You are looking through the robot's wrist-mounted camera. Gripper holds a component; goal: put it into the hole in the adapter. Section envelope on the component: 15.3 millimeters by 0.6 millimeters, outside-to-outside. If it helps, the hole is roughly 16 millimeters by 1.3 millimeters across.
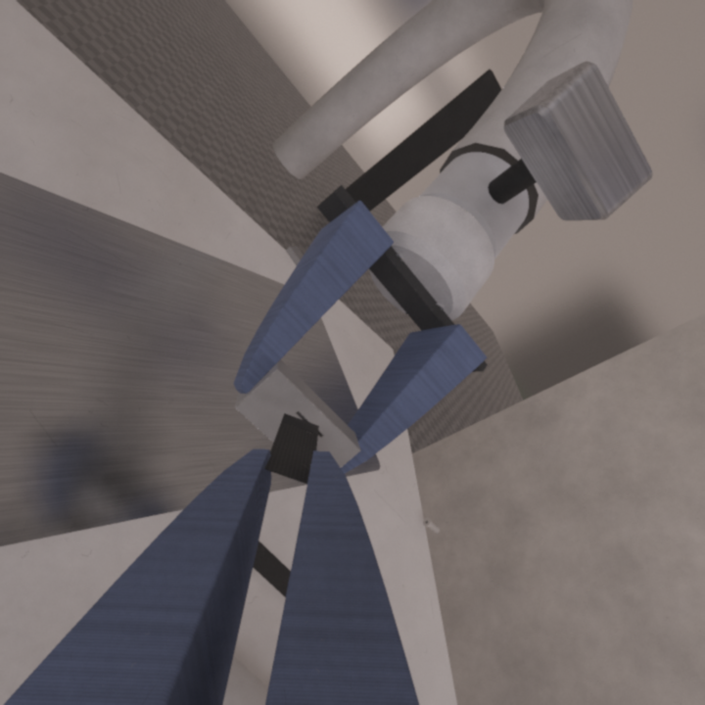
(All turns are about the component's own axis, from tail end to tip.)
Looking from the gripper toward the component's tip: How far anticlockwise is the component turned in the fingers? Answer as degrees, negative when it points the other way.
-20
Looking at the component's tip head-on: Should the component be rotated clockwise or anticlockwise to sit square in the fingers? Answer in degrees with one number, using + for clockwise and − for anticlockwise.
20
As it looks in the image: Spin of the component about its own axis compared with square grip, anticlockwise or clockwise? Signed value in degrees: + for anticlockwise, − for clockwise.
-20
